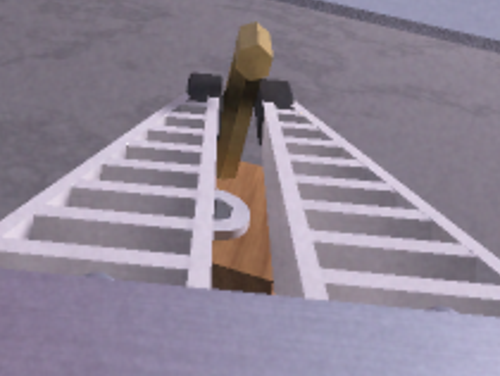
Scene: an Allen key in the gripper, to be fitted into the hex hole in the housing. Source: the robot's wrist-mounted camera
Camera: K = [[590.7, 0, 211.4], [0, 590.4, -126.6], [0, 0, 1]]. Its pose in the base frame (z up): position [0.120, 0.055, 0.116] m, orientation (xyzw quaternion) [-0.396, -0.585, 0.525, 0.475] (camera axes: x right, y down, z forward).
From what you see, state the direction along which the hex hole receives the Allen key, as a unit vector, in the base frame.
[0.00, 0.00, -1.00]
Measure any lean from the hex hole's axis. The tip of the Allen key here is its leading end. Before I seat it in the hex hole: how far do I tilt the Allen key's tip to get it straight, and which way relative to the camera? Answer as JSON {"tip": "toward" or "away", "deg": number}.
{"tip": "toward", "deg": 4.3}
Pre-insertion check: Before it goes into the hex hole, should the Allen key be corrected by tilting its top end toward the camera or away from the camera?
Its top end should be tilted 4.3° away from the camera.
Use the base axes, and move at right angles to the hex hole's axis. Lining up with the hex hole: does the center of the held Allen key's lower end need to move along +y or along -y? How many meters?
+y, 0.0008 m
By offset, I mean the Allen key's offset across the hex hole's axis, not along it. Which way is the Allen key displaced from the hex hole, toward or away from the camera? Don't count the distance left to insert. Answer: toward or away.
away
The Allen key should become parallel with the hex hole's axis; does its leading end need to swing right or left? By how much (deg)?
right, 6.1°
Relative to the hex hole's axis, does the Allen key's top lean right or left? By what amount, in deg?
right, 6.1°
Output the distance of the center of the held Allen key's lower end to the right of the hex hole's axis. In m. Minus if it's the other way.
0.0006
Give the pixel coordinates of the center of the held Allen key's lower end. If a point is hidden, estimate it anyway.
(220, 170)
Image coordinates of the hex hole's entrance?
(212, 208)
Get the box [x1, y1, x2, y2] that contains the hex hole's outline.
[194, 198, 231, 218]
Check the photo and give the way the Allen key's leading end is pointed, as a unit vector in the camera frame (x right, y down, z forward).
[-0.24, 0.97, 0.08]
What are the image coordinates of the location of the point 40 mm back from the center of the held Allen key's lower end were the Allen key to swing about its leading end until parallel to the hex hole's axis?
(240, 26)
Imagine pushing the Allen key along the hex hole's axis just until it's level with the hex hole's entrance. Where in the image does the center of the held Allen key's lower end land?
(217, 191)
